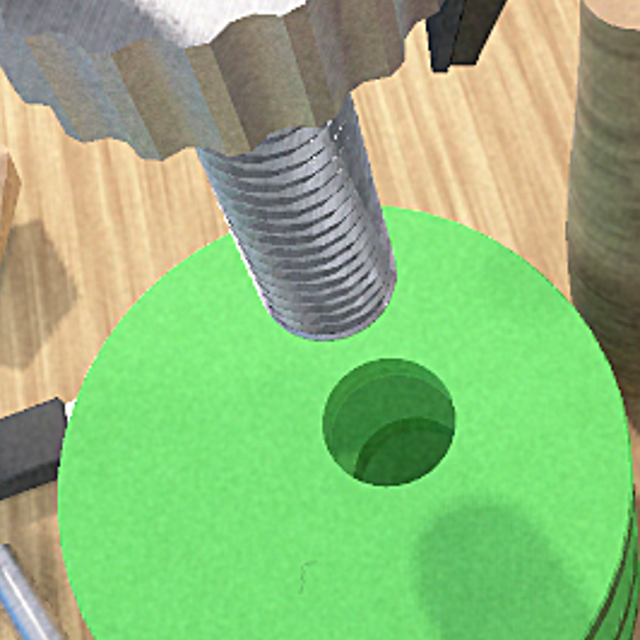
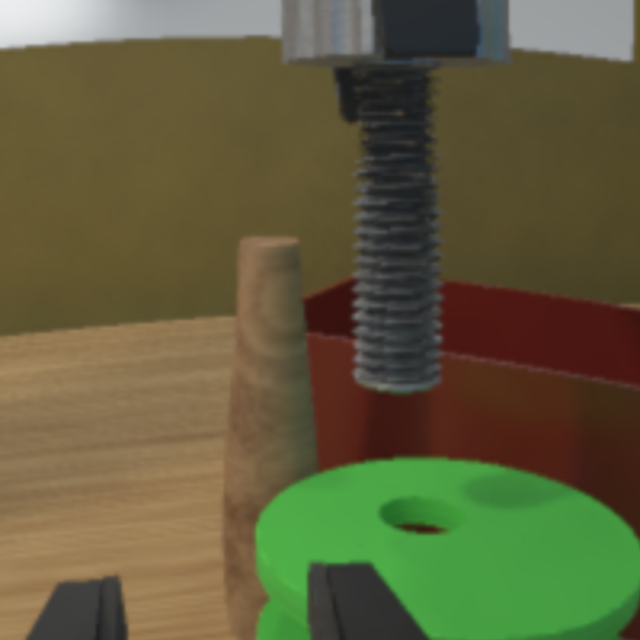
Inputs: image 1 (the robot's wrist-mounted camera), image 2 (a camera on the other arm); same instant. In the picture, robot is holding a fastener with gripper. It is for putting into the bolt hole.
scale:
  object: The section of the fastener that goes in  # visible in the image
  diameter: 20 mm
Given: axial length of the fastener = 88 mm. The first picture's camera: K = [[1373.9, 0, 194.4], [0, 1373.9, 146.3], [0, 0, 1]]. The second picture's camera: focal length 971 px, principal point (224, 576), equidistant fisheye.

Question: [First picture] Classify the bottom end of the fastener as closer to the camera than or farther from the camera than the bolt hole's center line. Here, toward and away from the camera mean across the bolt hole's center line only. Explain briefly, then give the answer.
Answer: The first picture: lower end at (328, 281), bolt hole at (388, 420)
The second picture: lower end at (397, 380), bolt hole at (422, 514)
Let g be the gap along the axis, d the offset away from the first picture's camera, and s the offset to the right in the first picture
s ≈ 0.7 mm
In the first picture it looks 21.0 mm out along the axis: 0.38 g + 0.93 d = 21.0
In the second picture it looks 29.8 mm out along the axis: 0.91 g - 0.23 d + 0.35 s = 29.8
Solving: g = 34.6 mm, d = 8.4 mm
Final answer: Farther
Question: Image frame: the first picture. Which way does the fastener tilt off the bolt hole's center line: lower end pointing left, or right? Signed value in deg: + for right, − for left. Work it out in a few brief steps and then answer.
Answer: Lower end at (328, 281)
50 mm back along its center line: (257, 79)
If it were straight, that would be at (239, 89)
The difference has a component of 20.6 px right
At about 8.87 px/mm, that's 20.6 / 8.87 = 2.3 mm
Its top leans asin(2.3 / 50) = 3° that way, so its lower end points left
Final answer: -3
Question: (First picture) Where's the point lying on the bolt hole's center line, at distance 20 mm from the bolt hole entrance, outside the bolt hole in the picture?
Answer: (365, 373)
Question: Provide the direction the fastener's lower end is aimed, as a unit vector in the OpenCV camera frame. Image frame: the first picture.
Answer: [0.24, 0.54, 0.81]
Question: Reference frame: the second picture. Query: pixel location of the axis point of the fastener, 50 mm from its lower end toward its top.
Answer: (397, 158)
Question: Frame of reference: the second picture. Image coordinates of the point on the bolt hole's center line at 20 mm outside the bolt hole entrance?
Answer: (427, 437)
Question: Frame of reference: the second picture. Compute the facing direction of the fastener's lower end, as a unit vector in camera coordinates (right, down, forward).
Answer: [0.04, 0.89, 0.44]
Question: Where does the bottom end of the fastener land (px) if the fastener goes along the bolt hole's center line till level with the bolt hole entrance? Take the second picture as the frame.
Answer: (390, 519)
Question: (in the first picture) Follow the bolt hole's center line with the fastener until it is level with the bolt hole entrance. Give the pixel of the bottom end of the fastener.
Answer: (371, 374)
